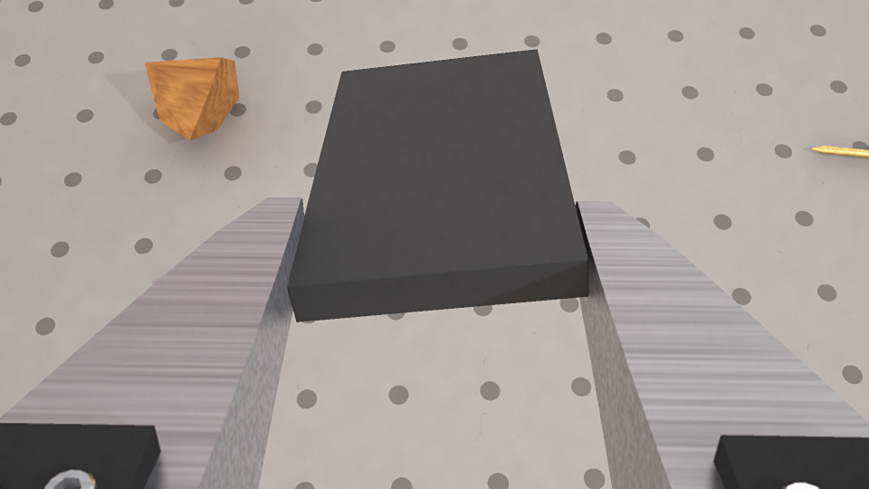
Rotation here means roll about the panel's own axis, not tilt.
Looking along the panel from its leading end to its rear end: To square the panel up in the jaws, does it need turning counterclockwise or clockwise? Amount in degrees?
counterclockwise, 7°

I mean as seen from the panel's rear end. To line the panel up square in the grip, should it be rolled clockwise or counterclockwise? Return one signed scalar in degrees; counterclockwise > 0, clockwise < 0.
-7
